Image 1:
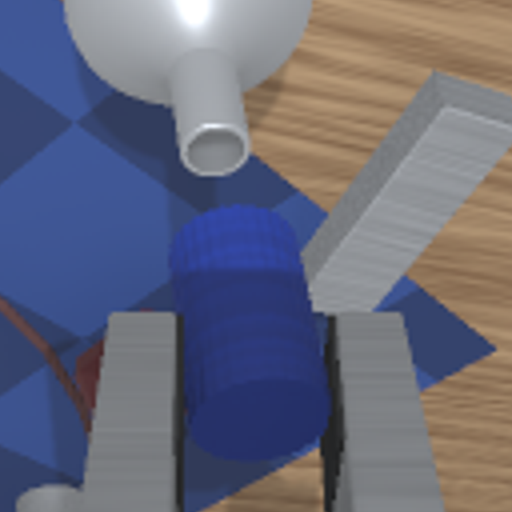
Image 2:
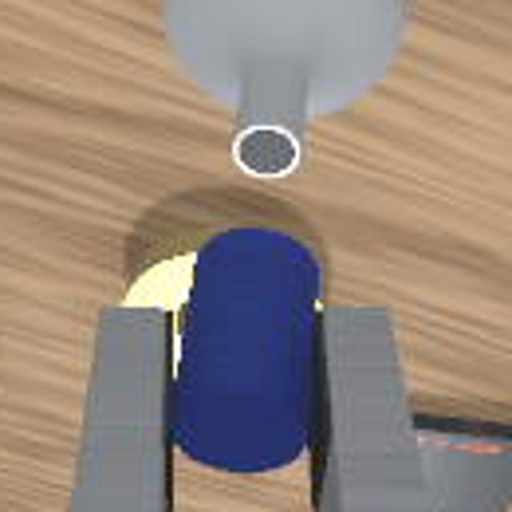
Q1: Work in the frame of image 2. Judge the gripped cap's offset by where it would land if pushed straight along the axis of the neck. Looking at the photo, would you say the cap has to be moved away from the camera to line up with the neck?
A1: No

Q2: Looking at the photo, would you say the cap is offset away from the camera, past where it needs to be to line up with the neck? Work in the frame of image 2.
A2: Yes
